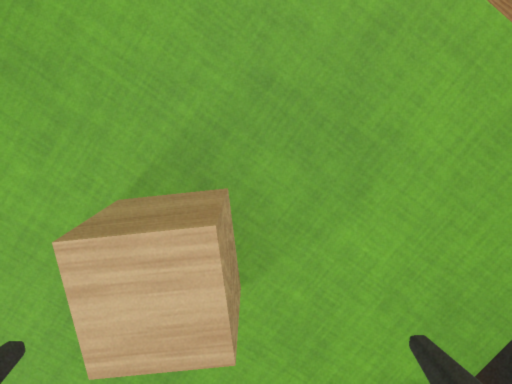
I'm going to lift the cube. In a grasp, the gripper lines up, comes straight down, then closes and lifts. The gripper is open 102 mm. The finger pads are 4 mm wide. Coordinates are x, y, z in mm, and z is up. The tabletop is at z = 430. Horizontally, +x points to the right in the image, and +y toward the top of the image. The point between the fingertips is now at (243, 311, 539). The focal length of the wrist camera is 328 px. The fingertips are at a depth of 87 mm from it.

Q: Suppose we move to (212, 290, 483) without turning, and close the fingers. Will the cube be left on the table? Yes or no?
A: No

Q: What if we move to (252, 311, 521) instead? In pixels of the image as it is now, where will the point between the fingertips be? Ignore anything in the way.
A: (252, 306)

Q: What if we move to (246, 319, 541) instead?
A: (231, 323)

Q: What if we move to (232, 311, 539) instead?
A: (179, 344)

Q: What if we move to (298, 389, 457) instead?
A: (353, 70)

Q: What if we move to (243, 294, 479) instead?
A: (232, 286)

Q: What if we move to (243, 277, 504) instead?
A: (229, 357)

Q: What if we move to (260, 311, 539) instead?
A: (285, 343)

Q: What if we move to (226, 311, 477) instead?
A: (195, 249)
